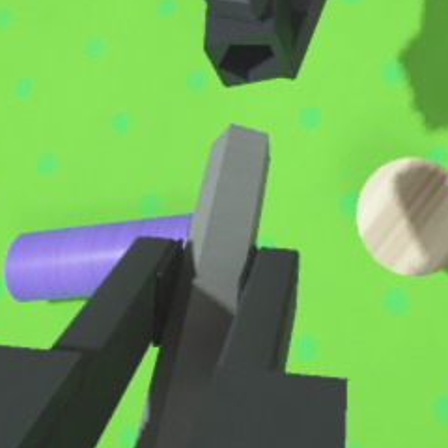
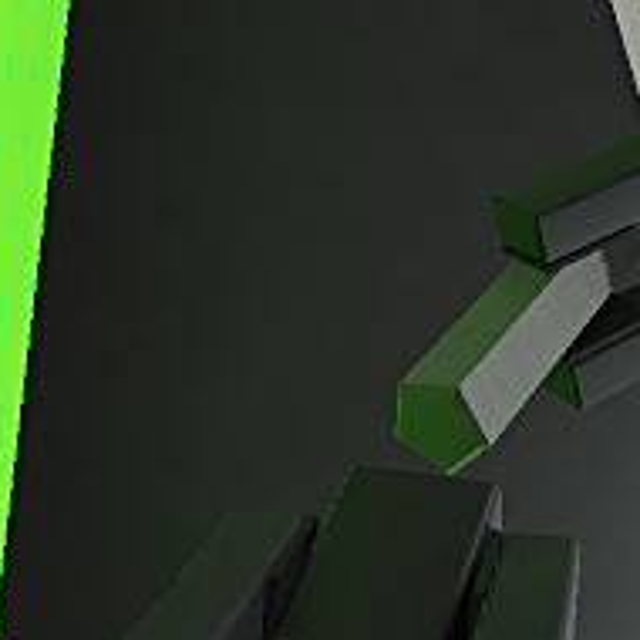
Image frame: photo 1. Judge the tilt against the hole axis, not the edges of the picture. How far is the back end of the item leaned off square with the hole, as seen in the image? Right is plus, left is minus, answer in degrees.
-8°
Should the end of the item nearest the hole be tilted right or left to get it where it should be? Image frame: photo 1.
left
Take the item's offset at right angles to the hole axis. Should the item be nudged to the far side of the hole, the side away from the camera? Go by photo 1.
No
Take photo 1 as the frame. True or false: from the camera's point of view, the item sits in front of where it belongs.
False
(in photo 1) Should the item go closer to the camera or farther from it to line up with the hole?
Closer
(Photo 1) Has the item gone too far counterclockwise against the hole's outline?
No
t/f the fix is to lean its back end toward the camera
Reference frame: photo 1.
false
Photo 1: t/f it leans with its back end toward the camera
true
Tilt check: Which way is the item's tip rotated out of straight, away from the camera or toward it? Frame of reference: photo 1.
The tip is rotated 11° away from the camera.
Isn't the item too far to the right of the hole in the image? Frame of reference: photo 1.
No
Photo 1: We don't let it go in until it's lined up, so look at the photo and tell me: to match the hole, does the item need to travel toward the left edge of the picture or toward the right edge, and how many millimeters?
Toward the right edge, 1.1 mm
